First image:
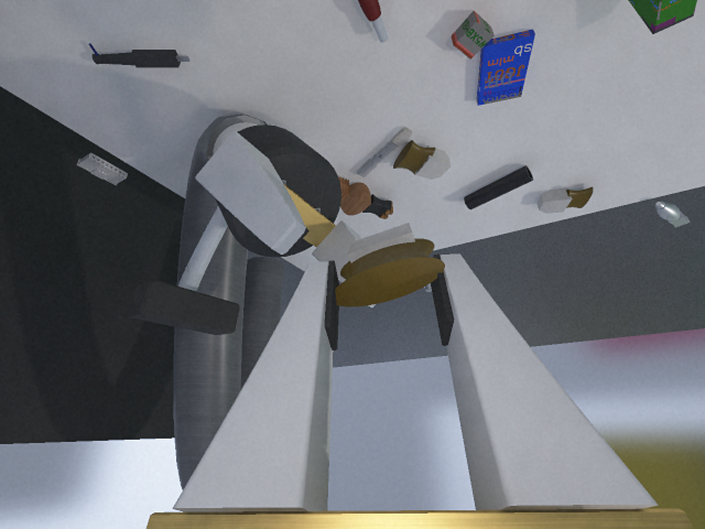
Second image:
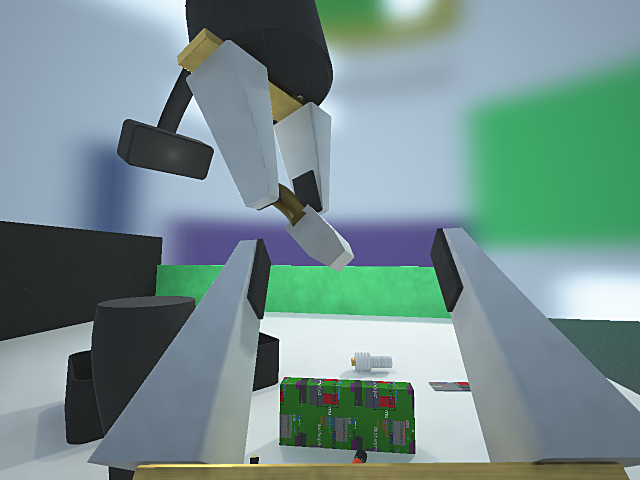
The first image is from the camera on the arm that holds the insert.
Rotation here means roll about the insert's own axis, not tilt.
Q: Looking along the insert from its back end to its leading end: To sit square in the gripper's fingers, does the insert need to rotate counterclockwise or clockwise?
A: Clockwise

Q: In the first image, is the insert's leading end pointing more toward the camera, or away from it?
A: Away

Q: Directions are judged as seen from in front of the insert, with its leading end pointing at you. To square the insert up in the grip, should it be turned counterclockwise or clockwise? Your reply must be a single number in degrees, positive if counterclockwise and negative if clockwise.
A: 16.2

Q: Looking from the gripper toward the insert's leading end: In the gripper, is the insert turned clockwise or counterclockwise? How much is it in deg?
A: Counterclockwise, 16.2°
